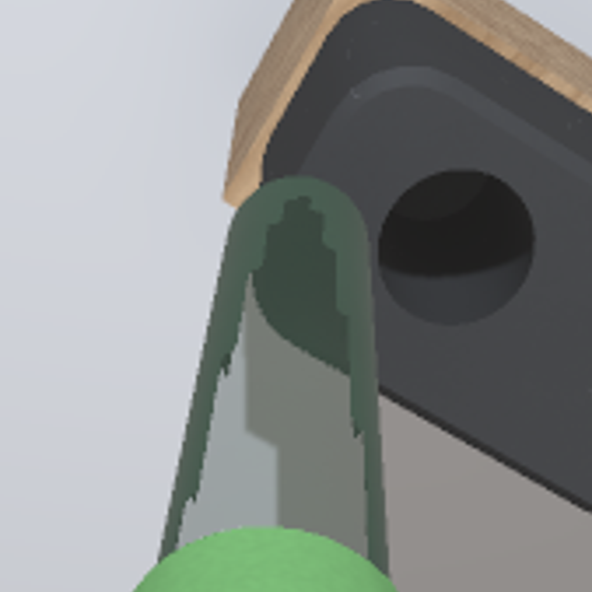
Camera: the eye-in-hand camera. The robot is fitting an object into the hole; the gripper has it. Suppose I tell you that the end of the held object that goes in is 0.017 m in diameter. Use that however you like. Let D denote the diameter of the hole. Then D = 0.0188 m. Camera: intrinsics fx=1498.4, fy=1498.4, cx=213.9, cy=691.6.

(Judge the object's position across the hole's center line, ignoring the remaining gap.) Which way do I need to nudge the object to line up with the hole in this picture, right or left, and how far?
Right, 18.6 mm
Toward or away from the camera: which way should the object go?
Away from the camera
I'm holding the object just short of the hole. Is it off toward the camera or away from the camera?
It's off toward the camera.
